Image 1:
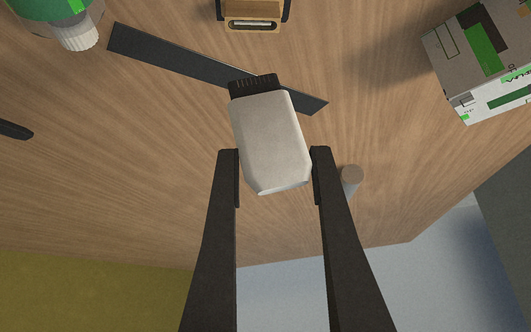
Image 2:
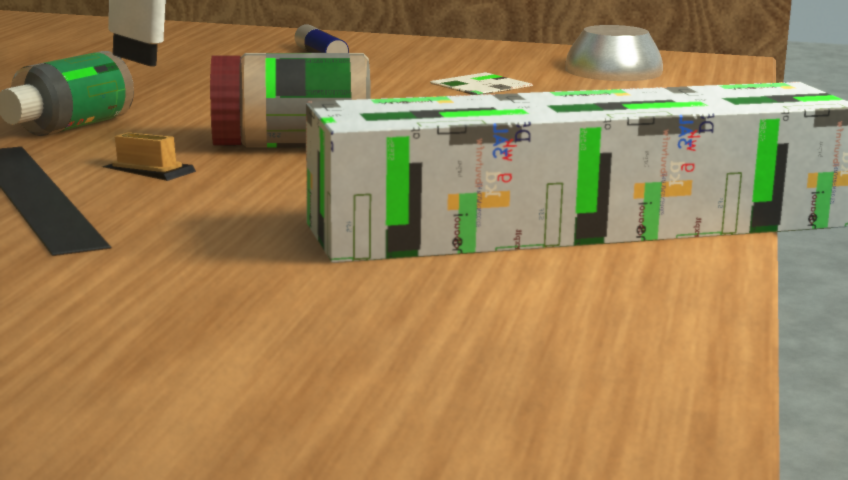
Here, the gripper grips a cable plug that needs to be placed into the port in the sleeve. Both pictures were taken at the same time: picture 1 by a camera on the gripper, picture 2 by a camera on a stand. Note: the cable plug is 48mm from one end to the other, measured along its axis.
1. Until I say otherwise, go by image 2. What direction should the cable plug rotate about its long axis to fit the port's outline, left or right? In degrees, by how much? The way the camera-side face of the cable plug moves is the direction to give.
3° left
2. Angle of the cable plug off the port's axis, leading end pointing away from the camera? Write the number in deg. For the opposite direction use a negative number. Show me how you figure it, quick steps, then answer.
If it were straight, the cable plug would be seen about 82° from end-on
It's seen about 73° from end-on
Its back end leans 82 - 73 = 9° towards the camera, so its leading end points away from the camera
Answer: 9
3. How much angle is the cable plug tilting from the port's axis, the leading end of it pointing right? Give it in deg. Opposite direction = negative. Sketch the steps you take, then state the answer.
Leading end at [134, 60]
20 mm back along its center line: [136, 10]
If it were straight, that would be at [129, 9]
The difference has a component of 7.2 px right
At about 2.59 px/mm, that's 7.2 / 2.59 = 2.8 mm
Its back end leans asin(2.8 / 20) = 8° that way, so its leading end points left
Answer: -8
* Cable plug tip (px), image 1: [252, 79]
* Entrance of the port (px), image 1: [252, 25]
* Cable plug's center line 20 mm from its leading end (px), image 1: [263, 120]
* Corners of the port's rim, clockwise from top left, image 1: [229, 20], [276, 21], [275, 29], [229, 28]
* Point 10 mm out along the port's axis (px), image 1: [253, 41]
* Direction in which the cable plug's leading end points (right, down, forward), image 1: [-0.24, -0.90, 0.37]
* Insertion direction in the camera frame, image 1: [-0.04, -0.91, 0.40]
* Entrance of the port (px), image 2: [143, 136]
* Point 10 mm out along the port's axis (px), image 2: [141, 112]
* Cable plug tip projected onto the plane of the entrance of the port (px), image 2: [142, 136]
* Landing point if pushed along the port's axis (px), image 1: [250, 25]
